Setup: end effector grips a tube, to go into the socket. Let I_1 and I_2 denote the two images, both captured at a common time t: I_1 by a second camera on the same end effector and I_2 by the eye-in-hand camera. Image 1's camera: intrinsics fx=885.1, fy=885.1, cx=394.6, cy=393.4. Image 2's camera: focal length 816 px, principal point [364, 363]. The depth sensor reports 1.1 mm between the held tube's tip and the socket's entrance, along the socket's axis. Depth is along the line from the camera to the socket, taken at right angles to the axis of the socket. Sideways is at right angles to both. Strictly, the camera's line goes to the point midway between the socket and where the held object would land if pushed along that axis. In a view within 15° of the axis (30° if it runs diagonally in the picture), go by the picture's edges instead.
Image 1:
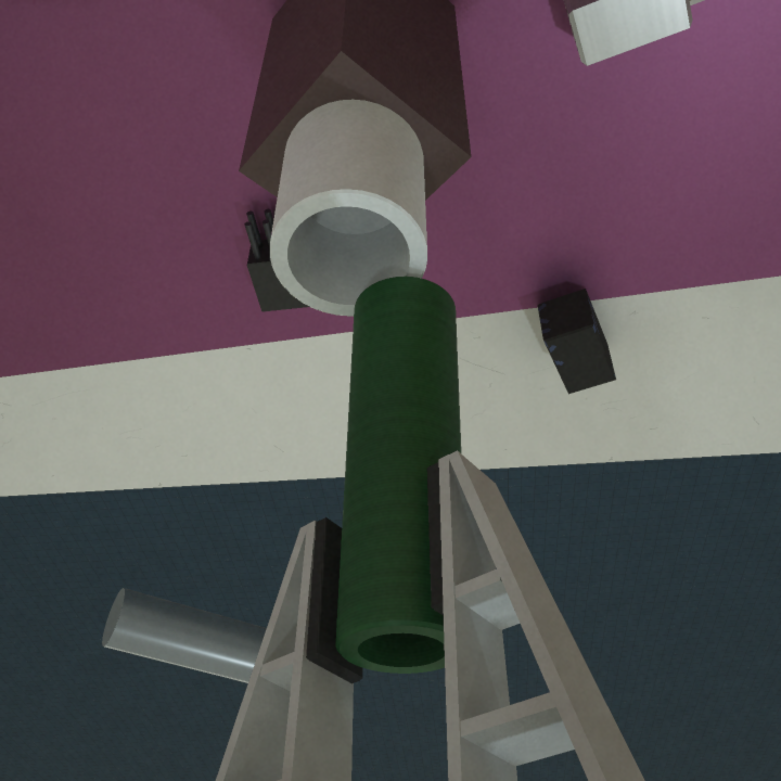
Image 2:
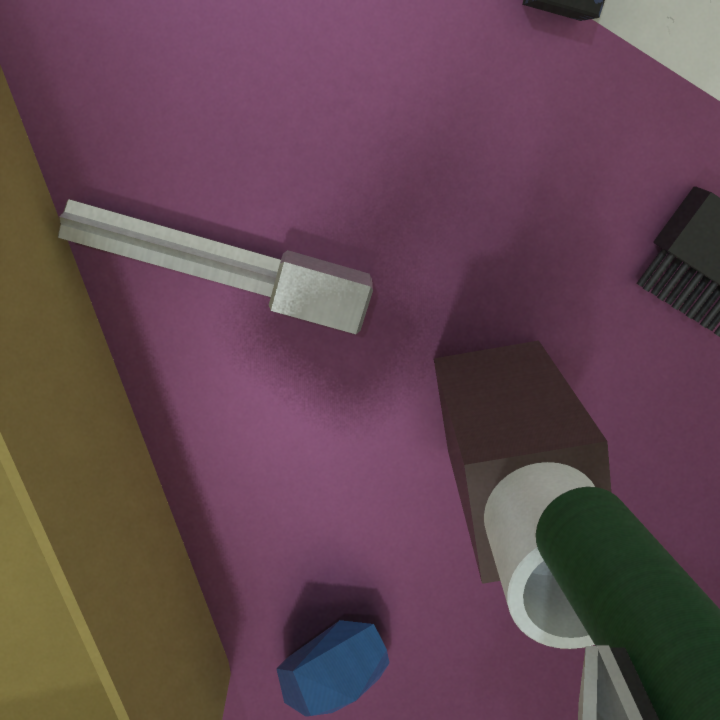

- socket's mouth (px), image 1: [348, 258]
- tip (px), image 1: [404, 312]
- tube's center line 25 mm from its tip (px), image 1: [404, 430]
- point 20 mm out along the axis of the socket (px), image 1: [343, 340]
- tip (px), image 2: [583, 531]
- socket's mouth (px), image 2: [576, 593]
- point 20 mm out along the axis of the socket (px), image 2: [608, 667]
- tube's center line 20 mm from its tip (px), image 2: [627, 591]
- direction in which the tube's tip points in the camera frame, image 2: [-0.10, -0.28, 0.96]
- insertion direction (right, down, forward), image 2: [-0.02, -0.35, 0.94]
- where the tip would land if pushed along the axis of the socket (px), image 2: [581, 528]
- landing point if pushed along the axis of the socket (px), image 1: [404, 308]
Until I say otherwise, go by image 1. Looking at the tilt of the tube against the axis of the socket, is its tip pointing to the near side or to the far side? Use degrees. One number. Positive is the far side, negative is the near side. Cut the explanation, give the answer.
-6
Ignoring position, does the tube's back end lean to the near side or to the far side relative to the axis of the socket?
far side
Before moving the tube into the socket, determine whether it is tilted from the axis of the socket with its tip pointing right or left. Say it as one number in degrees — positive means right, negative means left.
1
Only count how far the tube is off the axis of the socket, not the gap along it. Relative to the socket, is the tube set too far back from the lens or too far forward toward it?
Too far back from the lens, 11 mm.
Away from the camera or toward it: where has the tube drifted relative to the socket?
Away from it
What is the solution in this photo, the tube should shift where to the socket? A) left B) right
A
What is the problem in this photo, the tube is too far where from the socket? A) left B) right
B
